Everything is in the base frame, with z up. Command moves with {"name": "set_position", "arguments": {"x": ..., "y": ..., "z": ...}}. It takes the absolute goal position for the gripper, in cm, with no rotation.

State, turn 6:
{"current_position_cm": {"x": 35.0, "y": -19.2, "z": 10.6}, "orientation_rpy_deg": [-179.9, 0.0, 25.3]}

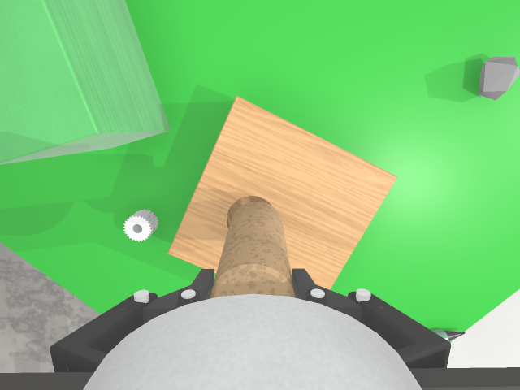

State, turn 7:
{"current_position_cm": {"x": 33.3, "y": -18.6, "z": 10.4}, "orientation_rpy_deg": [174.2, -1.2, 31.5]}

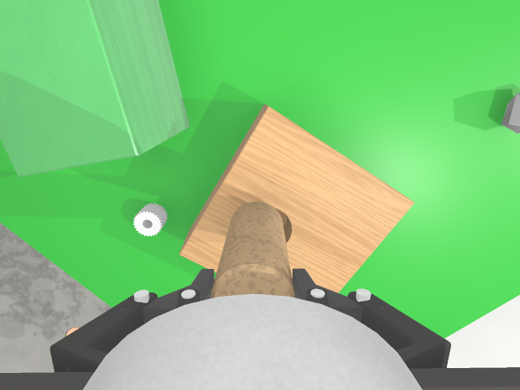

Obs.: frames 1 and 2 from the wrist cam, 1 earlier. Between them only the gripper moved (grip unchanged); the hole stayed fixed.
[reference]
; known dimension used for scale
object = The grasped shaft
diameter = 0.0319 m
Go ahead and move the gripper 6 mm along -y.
{"name": "set_position", "arguments": {"x": 33.3, "y": -19.2, "z": 10.4}}

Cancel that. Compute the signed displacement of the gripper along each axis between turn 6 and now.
{"x": -1.7, "y": 0.6, "z": -0.2}

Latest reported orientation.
[174.2, -1.2, 31.5]
